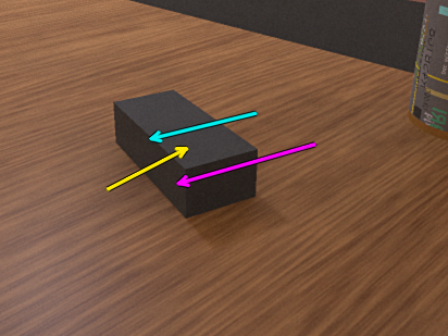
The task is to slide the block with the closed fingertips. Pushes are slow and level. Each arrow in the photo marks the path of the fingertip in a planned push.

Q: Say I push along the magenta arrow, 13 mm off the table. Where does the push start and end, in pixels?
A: From (314, 144) to (178, 183)

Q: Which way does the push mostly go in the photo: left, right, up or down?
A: left

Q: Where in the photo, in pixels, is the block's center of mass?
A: (178, 145)

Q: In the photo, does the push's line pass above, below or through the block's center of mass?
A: Below it

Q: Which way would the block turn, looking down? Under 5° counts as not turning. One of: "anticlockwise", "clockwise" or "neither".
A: clockwise
